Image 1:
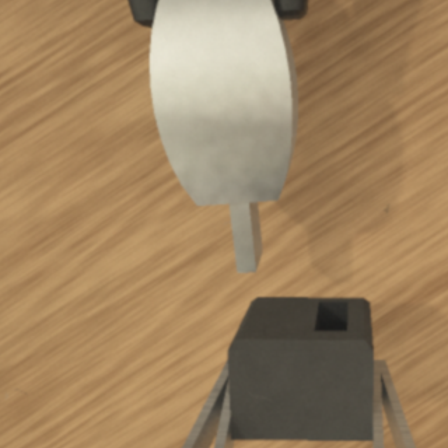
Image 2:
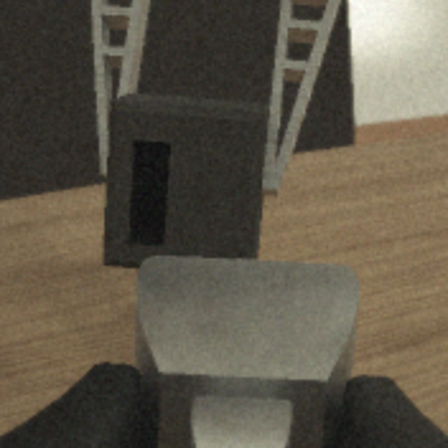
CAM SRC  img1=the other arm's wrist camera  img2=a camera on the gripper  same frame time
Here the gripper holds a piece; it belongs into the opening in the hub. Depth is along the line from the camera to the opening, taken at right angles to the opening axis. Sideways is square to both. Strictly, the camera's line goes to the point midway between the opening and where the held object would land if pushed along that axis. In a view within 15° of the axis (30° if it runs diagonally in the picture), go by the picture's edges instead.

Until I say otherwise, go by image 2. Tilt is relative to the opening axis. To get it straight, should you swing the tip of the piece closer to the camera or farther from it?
closer

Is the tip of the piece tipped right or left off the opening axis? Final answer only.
left

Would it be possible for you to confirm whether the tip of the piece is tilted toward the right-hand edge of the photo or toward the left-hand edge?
It is tilted toward the left-hand edge.

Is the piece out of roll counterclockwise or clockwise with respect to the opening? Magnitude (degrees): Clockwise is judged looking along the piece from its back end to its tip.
counterclockwise, 2°

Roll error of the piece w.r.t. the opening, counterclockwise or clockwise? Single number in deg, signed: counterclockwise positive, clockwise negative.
2

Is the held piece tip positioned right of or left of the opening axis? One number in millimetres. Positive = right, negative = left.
24.6

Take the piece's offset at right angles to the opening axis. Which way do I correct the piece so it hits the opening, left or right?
left

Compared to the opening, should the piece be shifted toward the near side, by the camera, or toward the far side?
Toward the near side, 6.8 mm.

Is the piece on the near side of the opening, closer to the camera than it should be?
No
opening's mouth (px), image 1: (332, 315)
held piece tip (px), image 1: (250, 262)
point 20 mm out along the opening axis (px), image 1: (331, 222)
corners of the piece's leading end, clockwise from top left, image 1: (246, 254), (262, 252), (256, 272), (237, 273)
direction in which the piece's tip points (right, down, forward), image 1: [0.07, 0.96, 0.29]
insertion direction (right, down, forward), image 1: [0.00, 0.97, 0.25]
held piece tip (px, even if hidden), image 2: (246, 304)
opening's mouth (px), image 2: (149, 194)
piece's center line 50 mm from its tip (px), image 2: (241, 420)
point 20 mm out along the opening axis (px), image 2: (124, 217)
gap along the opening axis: 7.3 mm
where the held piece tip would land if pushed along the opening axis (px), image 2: (250, 292)
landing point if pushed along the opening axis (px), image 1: (251, 292)
